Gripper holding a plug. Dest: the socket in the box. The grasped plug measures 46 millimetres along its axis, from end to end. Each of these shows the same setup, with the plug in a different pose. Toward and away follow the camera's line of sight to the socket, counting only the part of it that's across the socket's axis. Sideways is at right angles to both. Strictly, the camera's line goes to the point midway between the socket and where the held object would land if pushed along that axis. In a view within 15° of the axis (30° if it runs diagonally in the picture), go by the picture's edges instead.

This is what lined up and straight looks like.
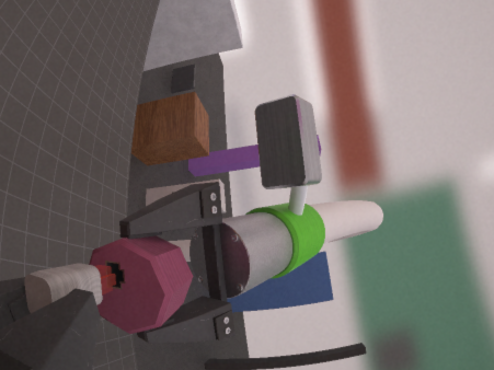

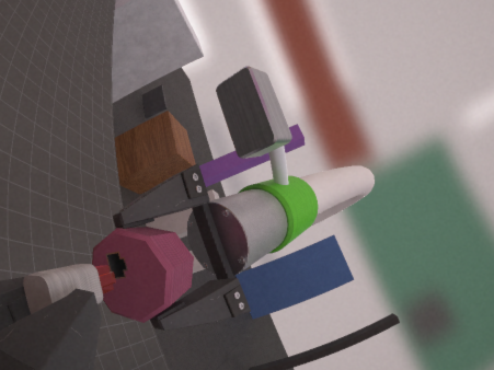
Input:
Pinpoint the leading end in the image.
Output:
(105, 277)
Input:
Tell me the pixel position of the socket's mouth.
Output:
(115, 265)
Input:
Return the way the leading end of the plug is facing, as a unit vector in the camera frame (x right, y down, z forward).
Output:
[-0.01, 0.24, 0.97]
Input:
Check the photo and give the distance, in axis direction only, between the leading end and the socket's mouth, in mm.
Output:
12 mm

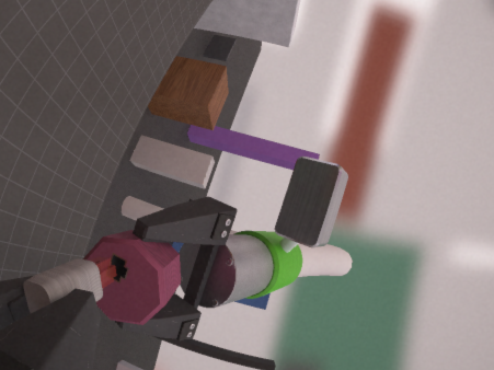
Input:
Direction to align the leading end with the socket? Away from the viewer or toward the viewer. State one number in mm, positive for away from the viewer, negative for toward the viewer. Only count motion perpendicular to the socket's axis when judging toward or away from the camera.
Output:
2
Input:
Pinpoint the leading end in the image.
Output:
(106, 268)
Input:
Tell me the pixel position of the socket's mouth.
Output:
(116, 268)
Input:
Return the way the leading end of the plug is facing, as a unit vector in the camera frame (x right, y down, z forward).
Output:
[0.01, 0.10, 0.99]
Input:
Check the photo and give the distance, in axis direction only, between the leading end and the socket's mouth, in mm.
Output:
13 mm

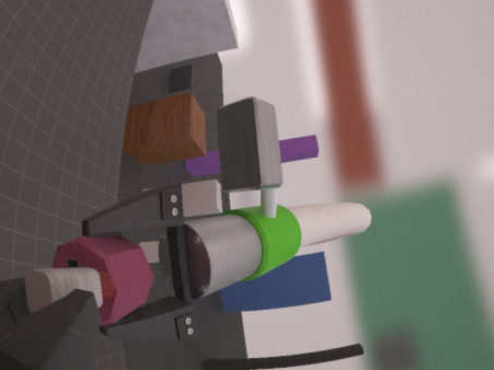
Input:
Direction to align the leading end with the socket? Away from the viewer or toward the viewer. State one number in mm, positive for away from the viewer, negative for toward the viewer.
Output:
22
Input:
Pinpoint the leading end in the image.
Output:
(106, 284)
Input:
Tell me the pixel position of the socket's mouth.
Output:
(73, 271)
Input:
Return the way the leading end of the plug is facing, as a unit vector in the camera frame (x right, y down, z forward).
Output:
[-0.01, 0.35, 0.94]
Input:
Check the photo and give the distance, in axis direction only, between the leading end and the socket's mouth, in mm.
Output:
5 mm

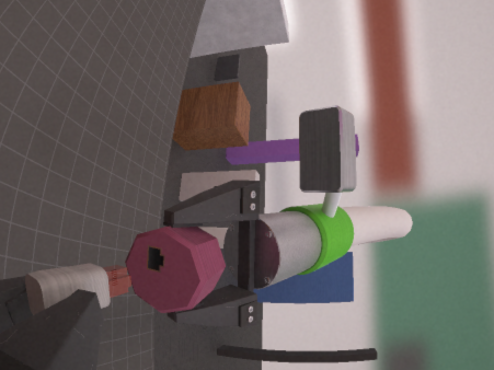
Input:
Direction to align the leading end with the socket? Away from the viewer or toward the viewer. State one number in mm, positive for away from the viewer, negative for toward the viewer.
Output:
-2
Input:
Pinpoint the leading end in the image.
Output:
(122, 278)
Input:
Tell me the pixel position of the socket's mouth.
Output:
(154, 258)
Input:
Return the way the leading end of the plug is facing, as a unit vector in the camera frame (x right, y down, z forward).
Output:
[0.27, 0.19, 0.95]
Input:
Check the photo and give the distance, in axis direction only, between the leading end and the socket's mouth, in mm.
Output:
29 mm

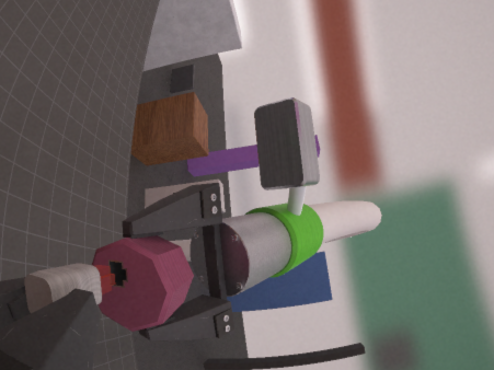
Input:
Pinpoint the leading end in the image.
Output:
(105, 277)
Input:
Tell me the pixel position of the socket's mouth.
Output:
(116, 273)
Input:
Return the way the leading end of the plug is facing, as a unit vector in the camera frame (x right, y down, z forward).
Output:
[-0.02, 0.24, 0.97]
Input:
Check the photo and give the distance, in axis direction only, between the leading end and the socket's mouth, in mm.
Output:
11 mm

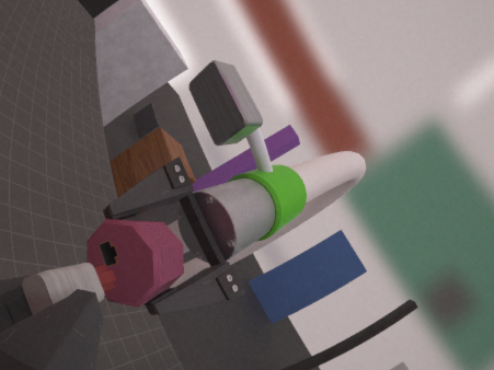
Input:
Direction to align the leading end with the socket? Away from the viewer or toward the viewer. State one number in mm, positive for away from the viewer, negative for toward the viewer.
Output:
8
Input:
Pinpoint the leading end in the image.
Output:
(105, 277)
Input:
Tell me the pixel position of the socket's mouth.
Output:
(107, 253)
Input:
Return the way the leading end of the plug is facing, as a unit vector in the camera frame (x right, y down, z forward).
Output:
[-0.01, 0.24, 0.97]
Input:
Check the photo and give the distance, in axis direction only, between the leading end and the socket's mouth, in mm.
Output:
18 mm

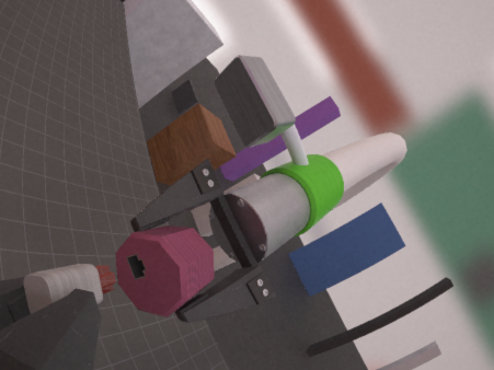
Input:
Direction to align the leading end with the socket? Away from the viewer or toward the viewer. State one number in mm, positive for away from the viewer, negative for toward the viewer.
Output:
2
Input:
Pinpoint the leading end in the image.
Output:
(105, 277)
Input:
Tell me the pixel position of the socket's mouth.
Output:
(135, 266)
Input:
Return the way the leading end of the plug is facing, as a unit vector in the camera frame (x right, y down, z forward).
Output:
[-0.01, 0.24, 0.97]
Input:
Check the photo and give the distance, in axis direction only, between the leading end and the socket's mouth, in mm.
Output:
27 mm
